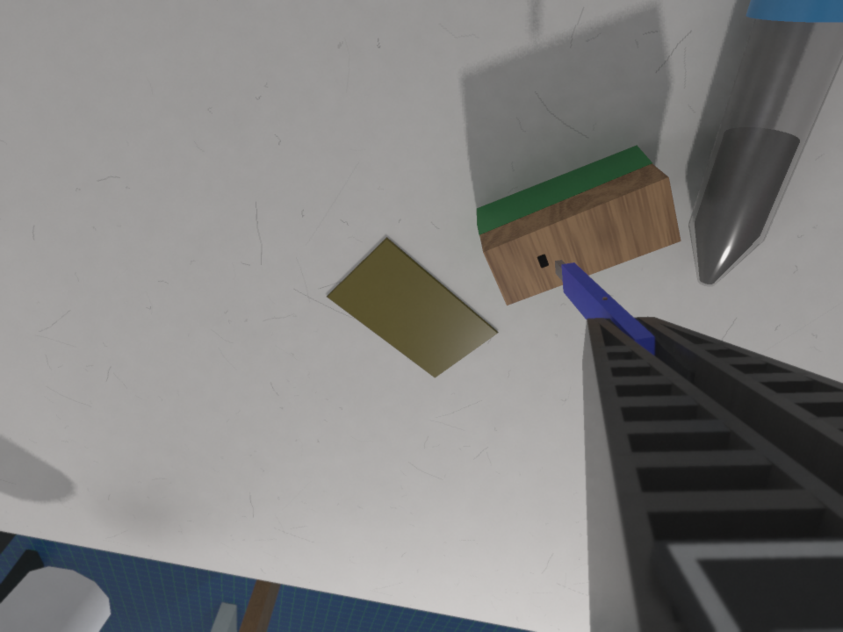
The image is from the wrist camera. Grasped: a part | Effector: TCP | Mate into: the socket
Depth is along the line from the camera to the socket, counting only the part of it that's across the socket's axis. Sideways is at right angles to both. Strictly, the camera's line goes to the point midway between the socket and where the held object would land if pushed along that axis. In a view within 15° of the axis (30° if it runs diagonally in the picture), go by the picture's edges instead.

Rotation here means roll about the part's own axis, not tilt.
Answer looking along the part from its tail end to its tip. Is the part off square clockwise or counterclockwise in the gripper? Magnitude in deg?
8° counterclockwise
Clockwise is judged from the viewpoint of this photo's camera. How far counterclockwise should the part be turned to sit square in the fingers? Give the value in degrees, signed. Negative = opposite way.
-8
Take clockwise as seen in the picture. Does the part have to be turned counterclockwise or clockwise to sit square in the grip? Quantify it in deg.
8° clockwise
